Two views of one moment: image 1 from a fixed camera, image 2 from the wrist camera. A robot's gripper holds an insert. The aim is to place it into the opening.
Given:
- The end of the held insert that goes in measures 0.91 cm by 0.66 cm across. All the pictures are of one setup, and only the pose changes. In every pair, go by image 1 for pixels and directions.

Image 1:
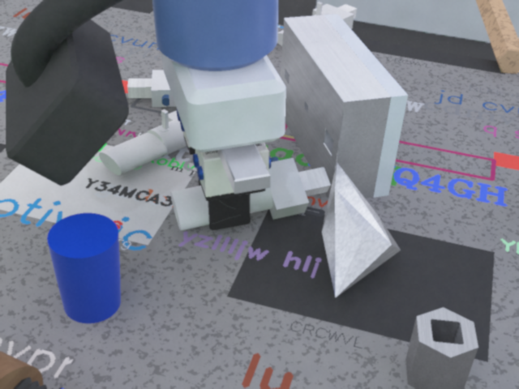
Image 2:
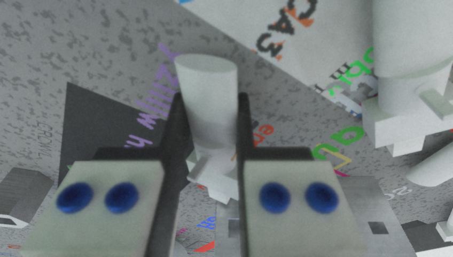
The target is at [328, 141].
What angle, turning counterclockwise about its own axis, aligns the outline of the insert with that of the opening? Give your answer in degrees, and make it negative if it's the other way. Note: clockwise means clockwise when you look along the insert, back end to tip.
27
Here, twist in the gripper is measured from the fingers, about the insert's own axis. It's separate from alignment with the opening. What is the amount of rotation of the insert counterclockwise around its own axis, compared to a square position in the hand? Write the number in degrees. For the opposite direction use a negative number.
-27
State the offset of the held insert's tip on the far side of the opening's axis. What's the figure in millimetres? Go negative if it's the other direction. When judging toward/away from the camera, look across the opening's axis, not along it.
1.6
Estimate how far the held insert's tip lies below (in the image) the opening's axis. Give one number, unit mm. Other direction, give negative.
16.2
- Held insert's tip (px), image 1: [325, 179]
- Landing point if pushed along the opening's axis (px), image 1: [331, 178]
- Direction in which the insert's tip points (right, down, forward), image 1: [0.95, -0.20, 0.24]
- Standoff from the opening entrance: 2.7 mm

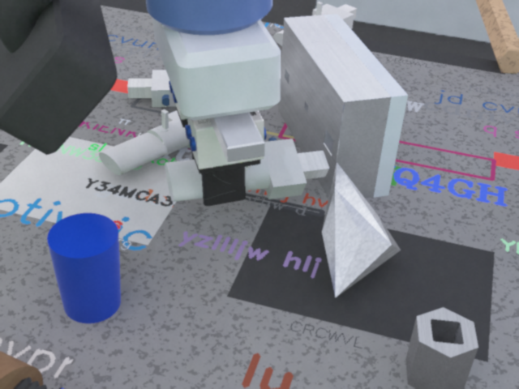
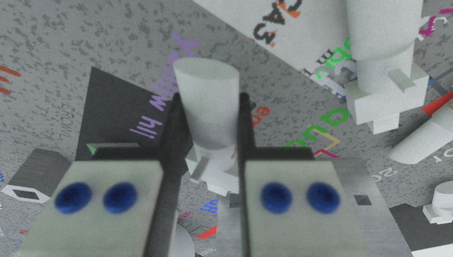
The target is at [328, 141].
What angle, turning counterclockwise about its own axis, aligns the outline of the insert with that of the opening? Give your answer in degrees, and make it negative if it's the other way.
23
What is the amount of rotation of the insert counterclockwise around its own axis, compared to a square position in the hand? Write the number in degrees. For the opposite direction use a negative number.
-23
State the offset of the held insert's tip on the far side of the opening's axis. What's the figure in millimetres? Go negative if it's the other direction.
-5.6
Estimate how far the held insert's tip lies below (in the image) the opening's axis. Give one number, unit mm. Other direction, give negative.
9.1
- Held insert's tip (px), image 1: [324, 163]
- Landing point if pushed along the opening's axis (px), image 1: [335, 162]
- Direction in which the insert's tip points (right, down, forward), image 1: [0.95, -0.12, 0.28]
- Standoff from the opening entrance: 4.9 mm

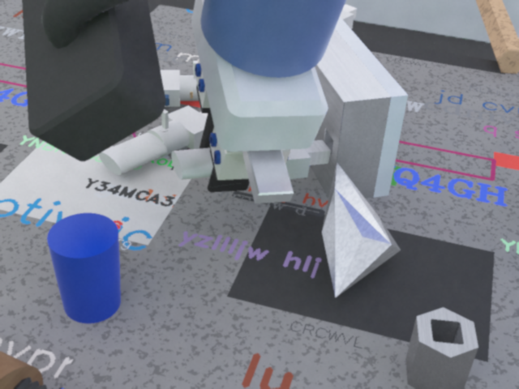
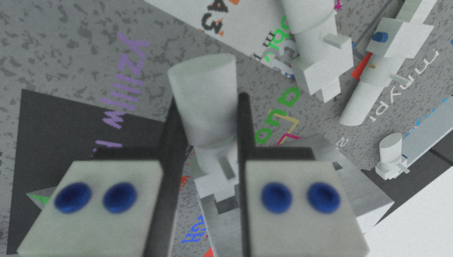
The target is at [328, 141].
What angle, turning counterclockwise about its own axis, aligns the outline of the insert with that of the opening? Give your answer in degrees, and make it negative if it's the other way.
-2
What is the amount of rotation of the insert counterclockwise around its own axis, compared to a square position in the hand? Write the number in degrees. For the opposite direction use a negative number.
22
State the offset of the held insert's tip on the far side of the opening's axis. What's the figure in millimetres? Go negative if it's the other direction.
3.2
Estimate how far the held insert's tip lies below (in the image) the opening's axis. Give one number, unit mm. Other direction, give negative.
4.1
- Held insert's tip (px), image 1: [325, 151]
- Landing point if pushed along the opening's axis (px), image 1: [326, 151]
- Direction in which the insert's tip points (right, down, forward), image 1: [0.93, -0.10, 0.34]
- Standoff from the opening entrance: 0.7 mm

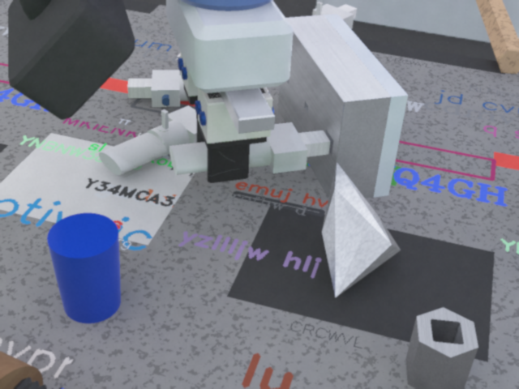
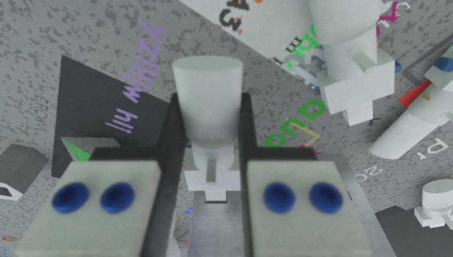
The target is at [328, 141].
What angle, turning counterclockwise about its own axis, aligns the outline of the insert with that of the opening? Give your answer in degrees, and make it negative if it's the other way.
0
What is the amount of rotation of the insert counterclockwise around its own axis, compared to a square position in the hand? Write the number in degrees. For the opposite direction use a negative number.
0
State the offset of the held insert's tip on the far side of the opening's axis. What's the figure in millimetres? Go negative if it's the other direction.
0.0
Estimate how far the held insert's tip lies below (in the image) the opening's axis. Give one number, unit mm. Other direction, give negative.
0.0
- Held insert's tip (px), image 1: [326, 142]
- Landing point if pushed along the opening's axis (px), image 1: [328, 141]
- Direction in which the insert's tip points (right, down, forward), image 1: [0.96, -0.13, 0.24]
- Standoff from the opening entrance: 1.1 mm

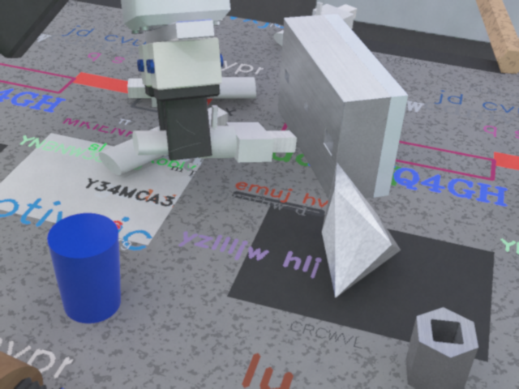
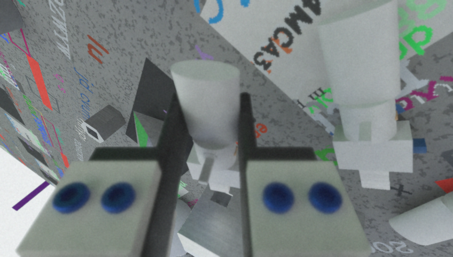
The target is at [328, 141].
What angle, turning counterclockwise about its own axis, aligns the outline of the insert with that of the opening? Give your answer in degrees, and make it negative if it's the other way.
-13
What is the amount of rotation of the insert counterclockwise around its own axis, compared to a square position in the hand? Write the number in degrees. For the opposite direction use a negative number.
-13
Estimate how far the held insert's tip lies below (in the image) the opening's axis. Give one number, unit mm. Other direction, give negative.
-2.1
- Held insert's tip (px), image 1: [292, 141]
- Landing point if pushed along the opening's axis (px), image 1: [327, 137]
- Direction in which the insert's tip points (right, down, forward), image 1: [0.95, -0.03, 0.30]
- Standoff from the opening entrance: 16.2 mm
